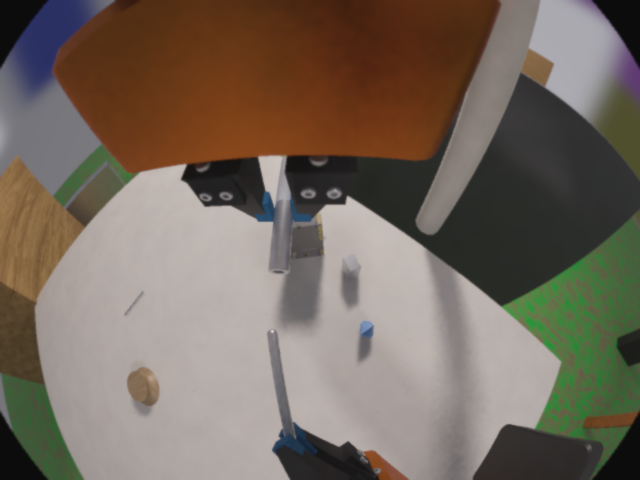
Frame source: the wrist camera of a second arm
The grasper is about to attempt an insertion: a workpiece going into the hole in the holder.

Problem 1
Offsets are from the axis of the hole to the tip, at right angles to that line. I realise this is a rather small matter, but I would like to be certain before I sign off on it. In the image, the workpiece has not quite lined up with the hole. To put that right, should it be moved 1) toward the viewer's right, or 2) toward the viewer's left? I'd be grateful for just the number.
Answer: 1
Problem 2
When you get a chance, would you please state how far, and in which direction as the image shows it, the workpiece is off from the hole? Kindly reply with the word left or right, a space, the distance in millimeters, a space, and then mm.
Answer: left 2 mm
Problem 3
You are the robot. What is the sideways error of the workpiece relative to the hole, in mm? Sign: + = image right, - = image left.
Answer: -2 mm
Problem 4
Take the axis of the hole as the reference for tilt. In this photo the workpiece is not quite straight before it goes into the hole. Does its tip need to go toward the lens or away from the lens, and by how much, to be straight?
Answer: Toward the lens, 7.9°
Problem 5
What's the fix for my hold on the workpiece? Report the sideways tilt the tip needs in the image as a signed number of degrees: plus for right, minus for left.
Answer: 9.4°
